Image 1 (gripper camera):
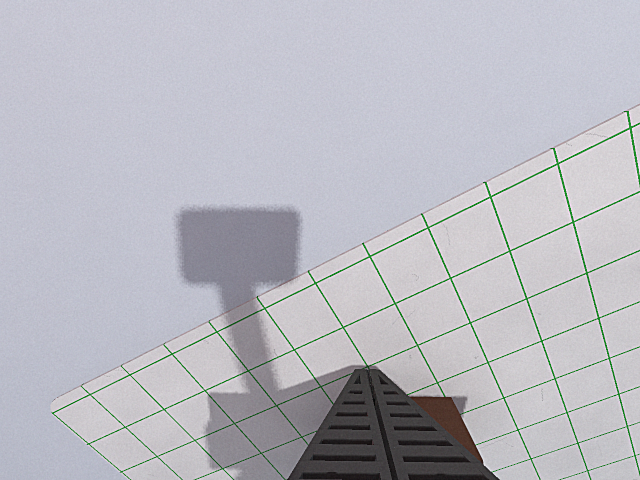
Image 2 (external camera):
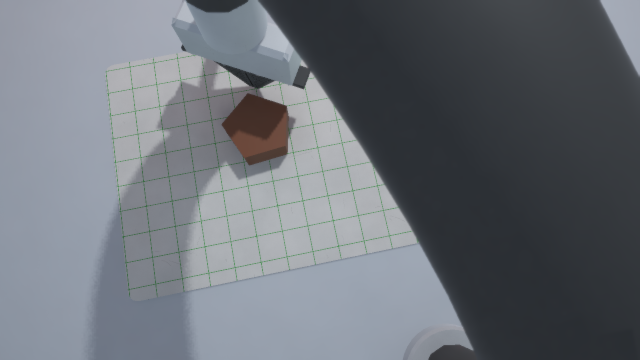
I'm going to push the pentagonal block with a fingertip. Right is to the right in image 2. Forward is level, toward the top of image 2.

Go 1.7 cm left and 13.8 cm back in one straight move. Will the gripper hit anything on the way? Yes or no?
Yes
